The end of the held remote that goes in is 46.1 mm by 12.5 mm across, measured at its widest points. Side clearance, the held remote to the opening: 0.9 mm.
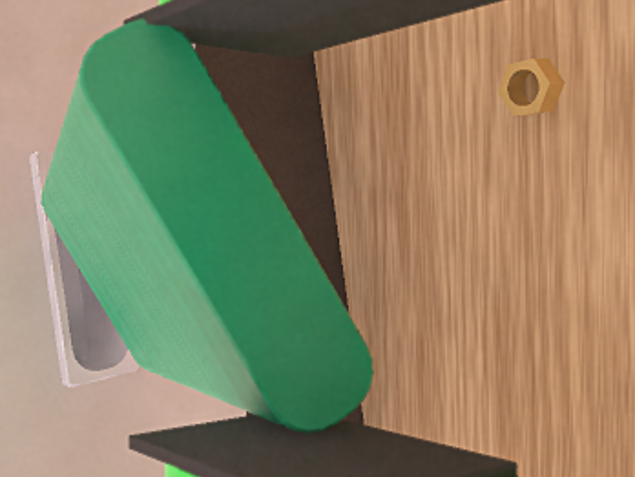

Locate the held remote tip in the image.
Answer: x=115, y=271
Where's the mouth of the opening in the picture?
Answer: x=89, y=264
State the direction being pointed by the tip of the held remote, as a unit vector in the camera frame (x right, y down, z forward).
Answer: [-0.28, 0.08, 0.96]
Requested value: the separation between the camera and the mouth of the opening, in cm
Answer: 20.0 cm
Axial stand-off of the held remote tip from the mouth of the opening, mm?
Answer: 15.8 mm
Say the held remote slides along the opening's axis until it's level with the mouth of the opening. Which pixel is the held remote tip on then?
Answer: x=81, y=274
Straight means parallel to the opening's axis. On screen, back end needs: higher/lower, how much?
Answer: Lower, 2°
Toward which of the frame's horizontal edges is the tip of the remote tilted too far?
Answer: Toward the bottom edge
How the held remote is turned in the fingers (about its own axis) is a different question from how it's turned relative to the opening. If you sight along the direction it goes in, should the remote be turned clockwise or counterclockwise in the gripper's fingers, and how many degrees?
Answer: Clockwise, 30 degrees
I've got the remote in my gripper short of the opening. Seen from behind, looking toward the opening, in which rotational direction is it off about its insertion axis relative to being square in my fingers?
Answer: Counter-clockwise
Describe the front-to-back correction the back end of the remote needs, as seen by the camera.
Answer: Leaning away from the camera
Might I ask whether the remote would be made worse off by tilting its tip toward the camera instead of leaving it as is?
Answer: No
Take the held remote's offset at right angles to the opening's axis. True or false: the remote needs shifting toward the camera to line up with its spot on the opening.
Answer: False
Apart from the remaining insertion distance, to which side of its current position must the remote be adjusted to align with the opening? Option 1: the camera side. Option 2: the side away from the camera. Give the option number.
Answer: 2
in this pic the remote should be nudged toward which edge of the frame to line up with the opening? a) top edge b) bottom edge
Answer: a
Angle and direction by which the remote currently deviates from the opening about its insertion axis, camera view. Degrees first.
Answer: 22° counterclockwise
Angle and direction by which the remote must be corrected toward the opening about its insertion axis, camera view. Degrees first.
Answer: 22° clockwise
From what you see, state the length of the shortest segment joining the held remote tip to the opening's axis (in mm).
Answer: 3.0 mm
